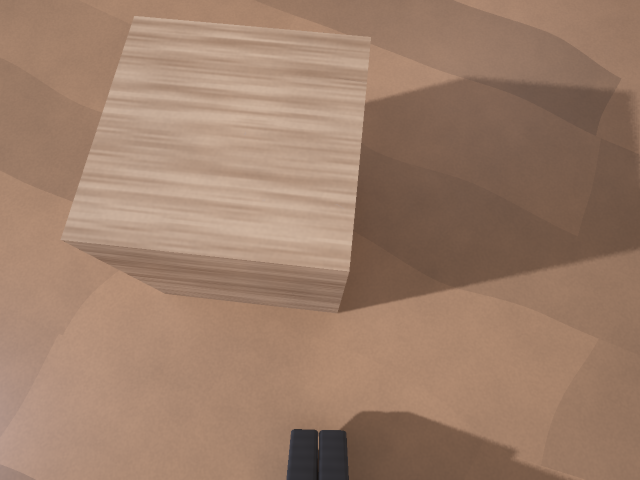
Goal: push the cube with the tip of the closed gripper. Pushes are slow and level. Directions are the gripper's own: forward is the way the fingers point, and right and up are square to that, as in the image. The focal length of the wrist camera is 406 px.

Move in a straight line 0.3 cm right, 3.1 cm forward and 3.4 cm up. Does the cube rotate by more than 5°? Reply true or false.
true

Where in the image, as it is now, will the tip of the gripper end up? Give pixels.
(332, 274)

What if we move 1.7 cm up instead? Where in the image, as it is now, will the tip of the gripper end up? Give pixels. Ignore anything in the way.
(318, 399)

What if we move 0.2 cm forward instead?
(318, 442)
